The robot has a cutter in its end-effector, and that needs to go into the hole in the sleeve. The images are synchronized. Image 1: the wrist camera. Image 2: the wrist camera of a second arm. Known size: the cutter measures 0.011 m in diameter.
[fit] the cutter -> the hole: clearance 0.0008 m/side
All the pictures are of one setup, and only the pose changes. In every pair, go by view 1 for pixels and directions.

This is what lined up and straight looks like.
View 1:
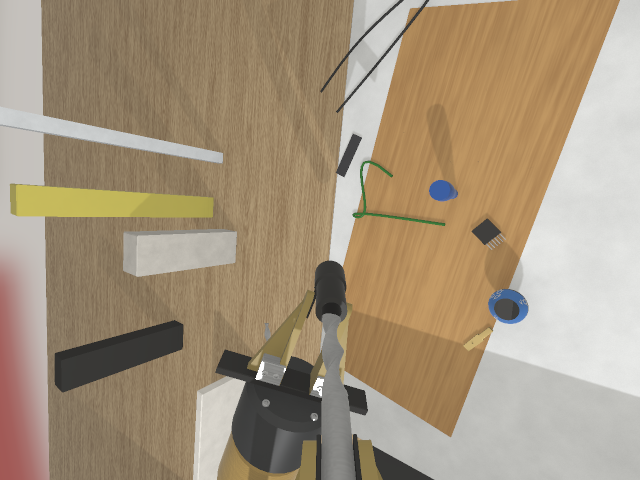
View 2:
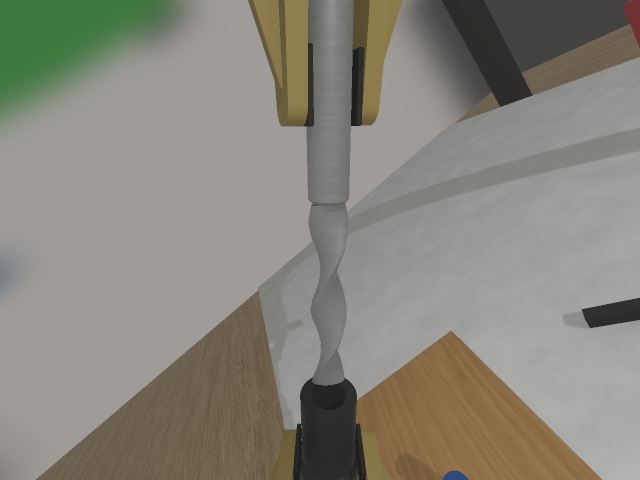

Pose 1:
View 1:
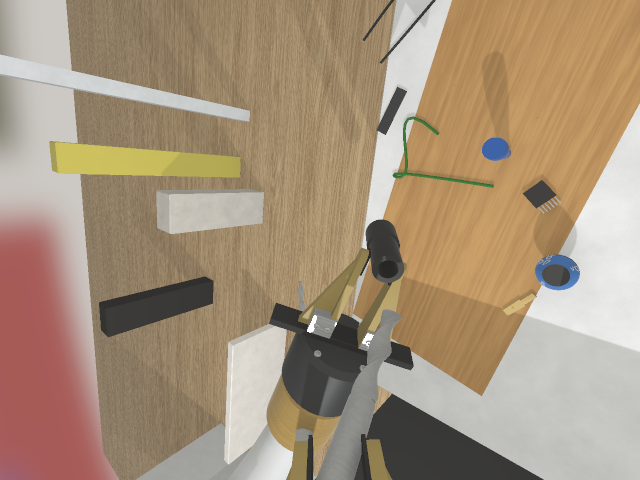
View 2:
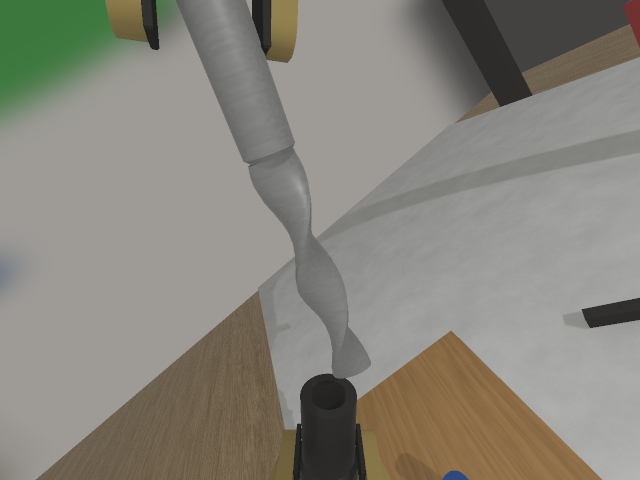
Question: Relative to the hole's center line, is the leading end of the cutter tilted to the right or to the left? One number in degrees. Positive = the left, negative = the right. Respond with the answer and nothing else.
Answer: -17
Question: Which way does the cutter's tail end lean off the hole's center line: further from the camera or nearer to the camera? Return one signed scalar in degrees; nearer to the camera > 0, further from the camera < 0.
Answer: +6
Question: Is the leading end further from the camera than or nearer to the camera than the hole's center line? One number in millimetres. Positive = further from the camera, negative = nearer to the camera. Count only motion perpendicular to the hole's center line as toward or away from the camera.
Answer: +15
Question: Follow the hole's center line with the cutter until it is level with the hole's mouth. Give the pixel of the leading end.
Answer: [387, 290]

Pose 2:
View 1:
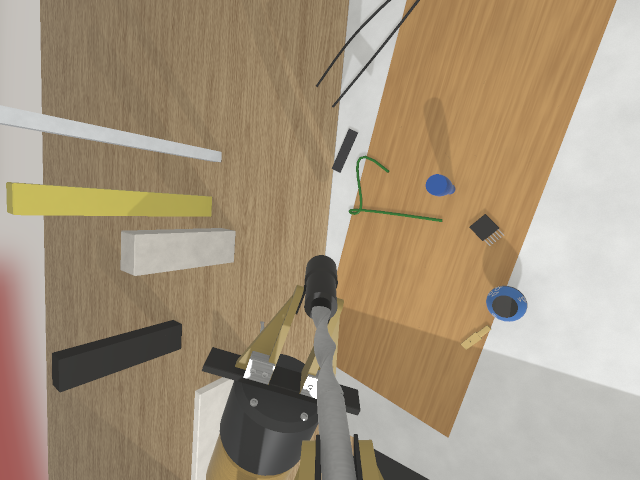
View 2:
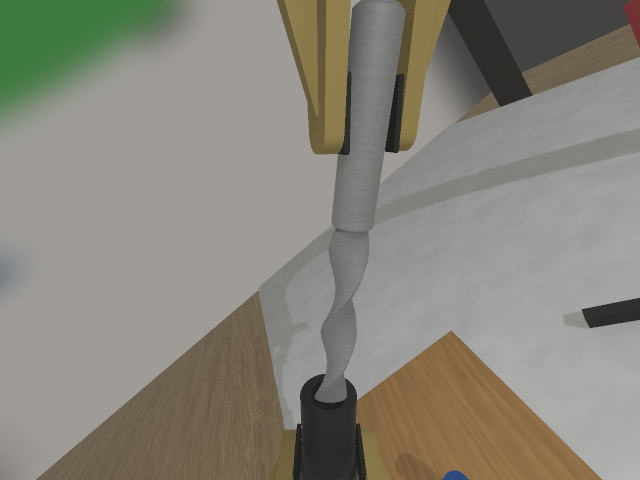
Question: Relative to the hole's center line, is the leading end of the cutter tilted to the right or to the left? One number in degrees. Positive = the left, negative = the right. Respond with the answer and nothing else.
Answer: +4
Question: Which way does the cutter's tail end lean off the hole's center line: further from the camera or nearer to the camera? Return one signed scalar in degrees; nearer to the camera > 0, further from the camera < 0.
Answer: -4
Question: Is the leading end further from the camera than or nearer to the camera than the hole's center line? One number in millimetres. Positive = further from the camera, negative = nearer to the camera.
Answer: +2
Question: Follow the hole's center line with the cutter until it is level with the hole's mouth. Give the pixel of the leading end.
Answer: [321, 309]

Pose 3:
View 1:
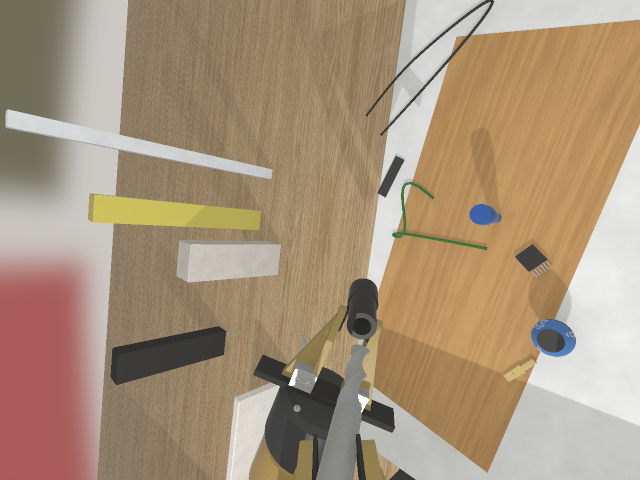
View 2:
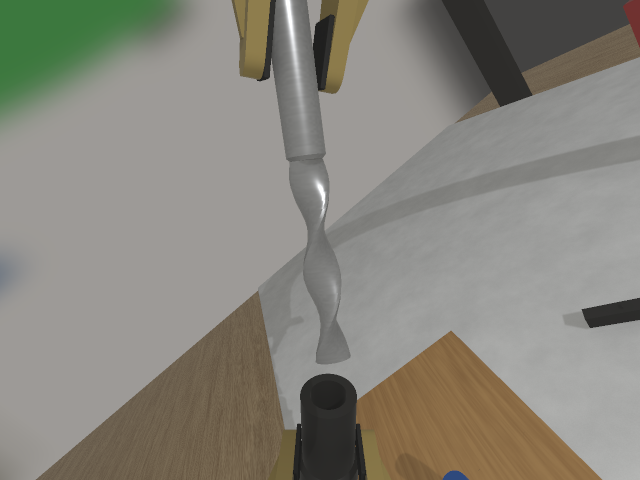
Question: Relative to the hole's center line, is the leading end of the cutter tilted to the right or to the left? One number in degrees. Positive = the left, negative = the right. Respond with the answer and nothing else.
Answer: -4
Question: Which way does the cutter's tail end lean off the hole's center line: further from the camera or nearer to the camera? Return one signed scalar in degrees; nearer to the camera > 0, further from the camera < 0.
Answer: +11
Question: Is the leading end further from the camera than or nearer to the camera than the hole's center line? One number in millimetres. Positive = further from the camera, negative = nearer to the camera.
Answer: +4
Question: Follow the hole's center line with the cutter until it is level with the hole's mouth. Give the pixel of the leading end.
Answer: [361, 332]
